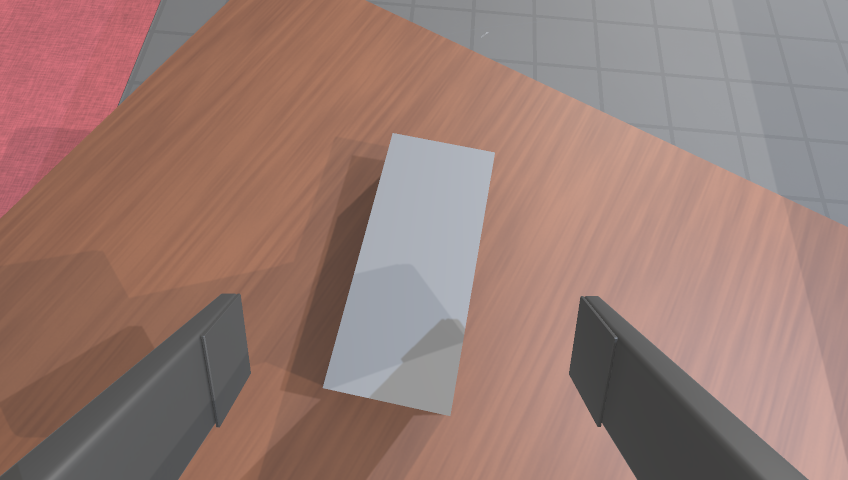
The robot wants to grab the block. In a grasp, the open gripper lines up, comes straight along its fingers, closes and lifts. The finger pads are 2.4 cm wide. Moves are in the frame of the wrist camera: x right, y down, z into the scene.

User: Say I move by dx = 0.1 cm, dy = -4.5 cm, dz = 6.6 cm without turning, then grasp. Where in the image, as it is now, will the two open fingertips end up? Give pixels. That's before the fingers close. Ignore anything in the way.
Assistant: (314, 192) and (522, 195)

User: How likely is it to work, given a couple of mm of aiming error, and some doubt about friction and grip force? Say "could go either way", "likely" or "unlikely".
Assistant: likely
